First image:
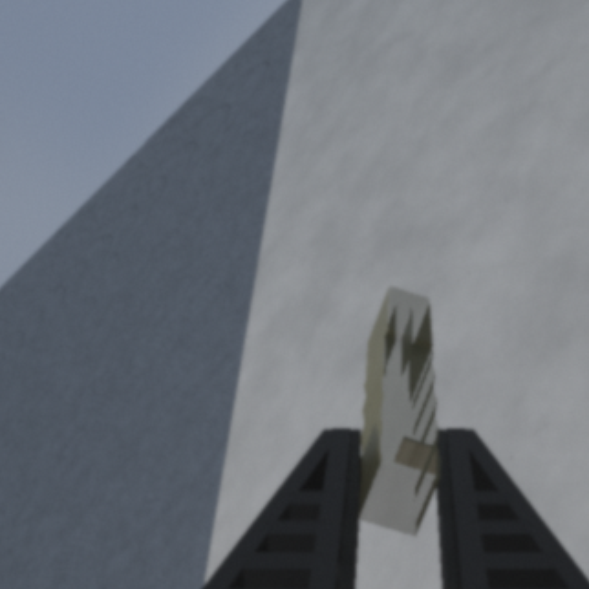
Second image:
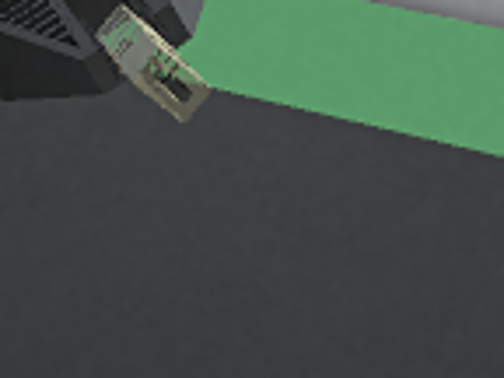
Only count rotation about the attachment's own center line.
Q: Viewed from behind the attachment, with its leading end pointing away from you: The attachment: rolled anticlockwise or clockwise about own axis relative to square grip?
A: clockwise
